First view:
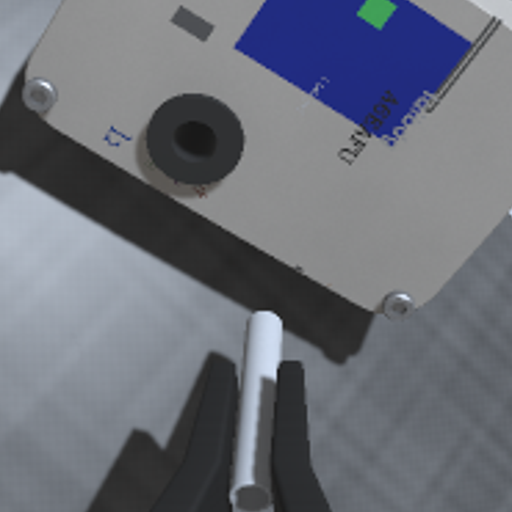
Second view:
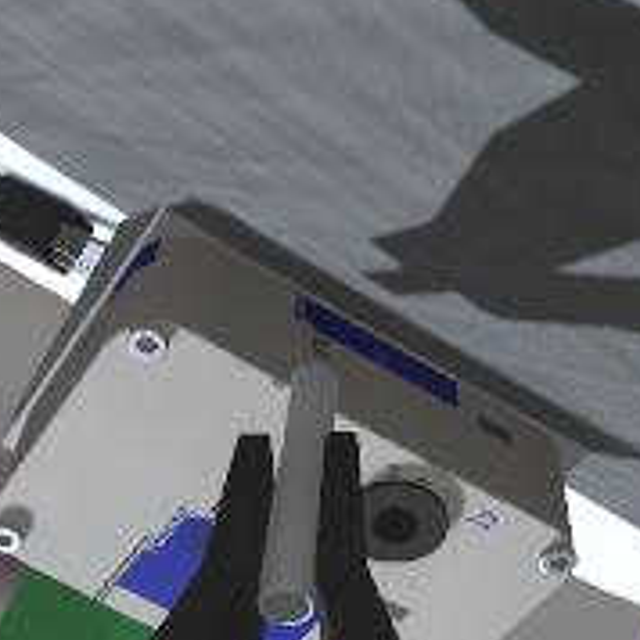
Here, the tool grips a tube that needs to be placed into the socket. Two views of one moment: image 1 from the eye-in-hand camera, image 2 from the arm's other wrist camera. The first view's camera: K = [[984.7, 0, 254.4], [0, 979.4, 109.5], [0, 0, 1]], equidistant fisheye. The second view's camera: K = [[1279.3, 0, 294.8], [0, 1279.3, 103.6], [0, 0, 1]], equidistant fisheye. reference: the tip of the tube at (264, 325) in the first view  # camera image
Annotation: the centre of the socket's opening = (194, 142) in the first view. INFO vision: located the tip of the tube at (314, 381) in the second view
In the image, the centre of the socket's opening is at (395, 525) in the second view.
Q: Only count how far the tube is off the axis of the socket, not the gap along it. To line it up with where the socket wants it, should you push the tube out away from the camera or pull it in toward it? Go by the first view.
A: Pull in
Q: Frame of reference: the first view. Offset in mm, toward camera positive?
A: -34.8 mm
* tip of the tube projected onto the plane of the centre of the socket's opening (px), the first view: (266, 303)
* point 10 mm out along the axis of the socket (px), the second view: (394, 564)
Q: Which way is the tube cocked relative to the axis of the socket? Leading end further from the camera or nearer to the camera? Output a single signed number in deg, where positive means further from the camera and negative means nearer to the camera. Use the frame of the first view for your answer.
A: 0
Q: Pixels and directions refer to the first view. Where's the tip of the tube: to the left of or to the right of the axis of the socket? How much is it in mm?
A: 20.0 mm right
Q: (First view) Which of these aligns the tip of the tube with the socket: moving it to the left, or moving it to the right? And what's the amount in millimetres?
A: 20.0 mm left
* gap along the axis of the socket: 7.9 mm
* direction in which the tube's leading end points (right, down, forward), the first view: [0.05, -0.40, 0.91]
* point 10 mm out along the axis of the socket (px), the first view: (187, 165)
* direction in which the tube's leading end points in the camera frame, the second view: [0.09, -0.40, 0.91]
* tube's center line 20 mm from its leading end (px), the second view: (304, 462)
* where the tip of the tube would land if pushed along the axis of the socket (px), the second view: (317, 352)
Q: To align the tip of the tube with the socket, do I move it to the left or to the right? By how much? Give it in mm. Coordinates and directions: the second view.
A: 14.5 mm right
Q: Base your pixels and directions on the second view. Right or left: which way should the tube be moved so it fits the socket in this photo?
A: right
